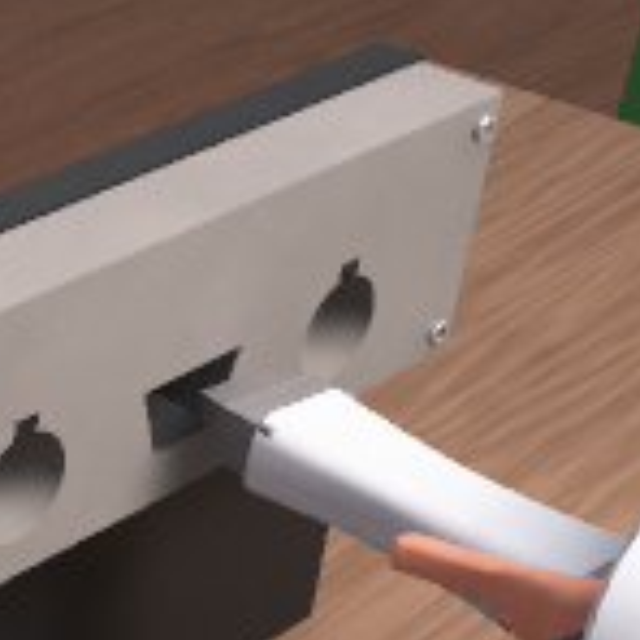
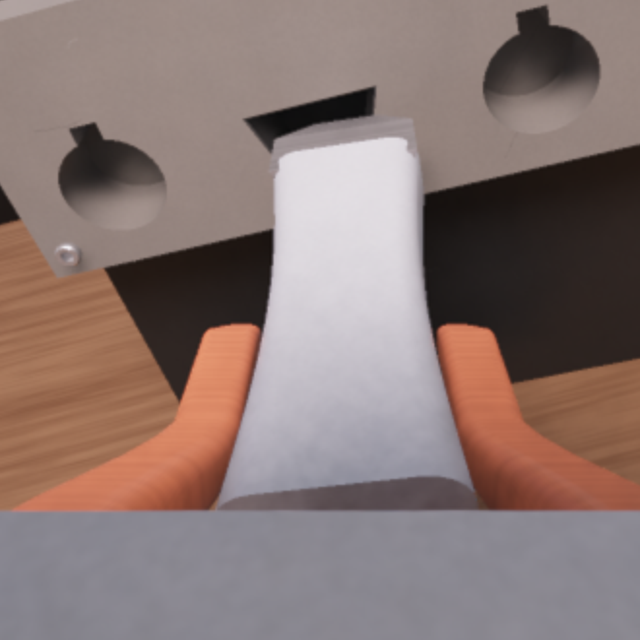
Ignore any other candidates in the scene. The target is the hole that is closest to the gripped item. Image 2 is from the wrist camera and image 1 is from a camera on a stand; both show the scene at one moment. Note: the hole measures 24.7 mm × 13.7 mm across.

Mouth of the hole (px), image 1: (188, 404)
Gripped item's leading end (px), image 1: (218, 399)
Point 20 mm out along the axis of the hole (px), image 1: (277, 450)
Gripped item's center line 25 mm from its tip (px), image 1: (328, 458)
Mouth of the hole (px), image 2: (319, 135)
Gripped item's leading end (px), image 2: (349, 134)
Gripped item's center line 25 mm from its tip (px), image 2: (349, 211)
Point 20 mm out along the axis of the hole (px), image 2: (317, 192)
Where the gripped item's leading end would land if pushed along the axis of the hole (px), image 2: (349, 129)
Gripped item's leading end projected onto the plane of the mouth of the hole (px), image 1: (210, 395)
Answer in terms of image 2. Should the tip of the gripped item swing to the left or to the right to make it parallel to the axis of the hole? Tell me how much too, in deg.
1° left
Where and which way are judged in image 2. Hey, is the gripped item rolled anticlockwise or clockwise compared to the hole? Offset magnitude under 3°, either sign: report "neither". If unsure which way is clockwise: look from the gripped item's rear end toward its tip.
Clockwise
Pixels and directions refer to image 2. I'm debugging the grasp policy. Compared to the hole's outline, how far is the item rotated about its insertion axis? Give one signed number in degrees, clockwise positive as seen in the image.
5°
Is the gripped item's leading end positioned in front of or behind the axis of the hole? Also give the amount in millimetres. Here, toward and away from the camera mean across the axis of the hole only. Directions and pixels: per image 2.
1.3 mm in front
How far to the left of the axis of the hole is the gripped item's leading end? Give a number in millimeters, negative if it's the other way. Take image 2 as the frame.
-5.6
